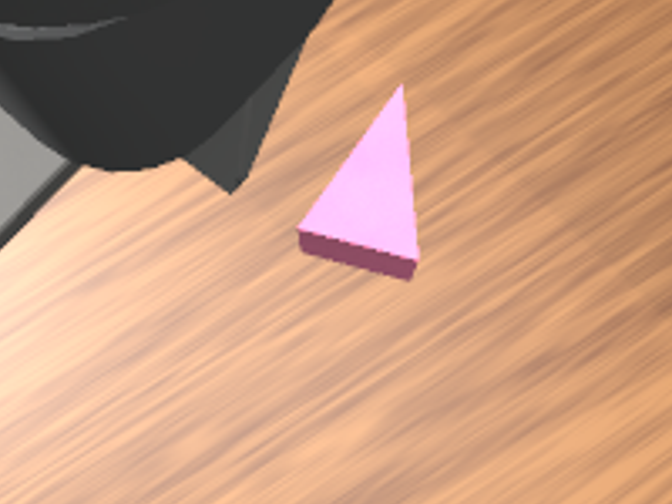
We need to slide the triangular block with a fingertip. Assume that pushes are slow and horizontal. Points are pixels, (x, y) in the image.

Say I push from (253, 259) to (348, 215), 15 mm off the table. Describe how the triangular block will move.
It slides along with almost no turn.
